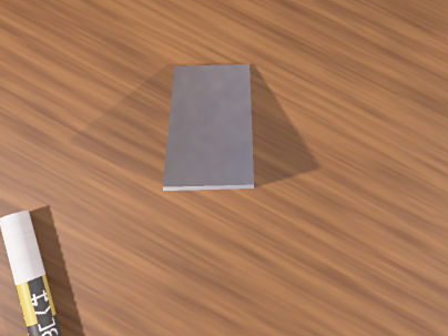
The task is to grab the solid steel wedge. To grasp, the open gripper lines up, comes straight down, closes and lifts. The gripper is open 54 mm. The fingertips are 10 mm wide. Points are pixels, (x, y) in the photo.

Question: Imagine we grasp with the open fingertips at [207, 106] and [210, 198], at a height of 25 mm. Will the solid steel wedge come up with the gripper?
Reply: No
